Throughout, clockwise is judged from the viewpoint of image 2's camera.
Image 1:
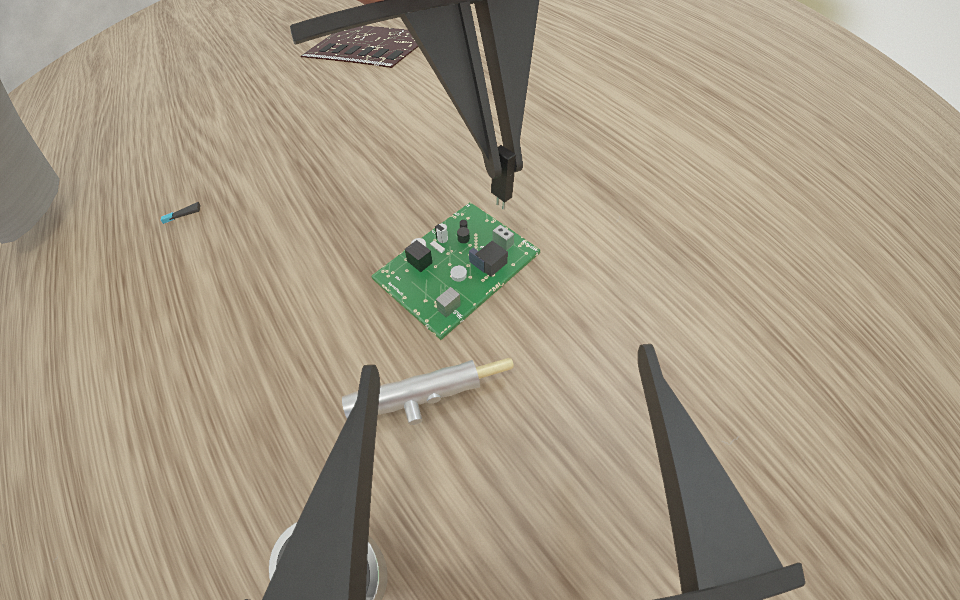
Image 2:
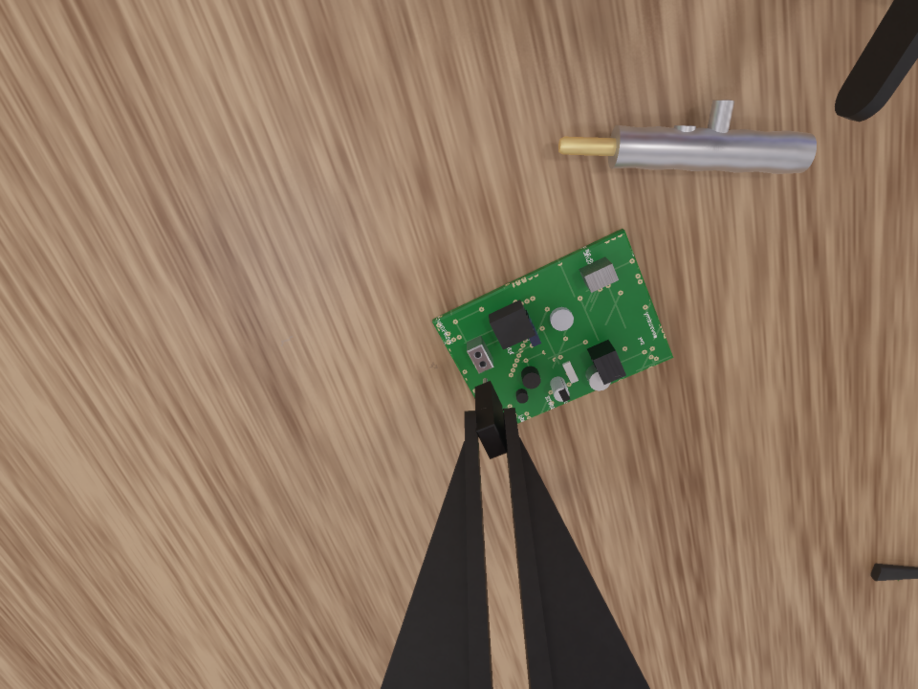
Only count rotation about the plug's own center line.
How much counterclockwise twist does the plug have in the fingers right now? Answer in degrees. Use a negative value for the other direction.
+19
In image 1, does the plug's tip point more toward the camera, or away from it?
away
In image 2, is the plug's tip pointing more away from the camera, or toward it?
away
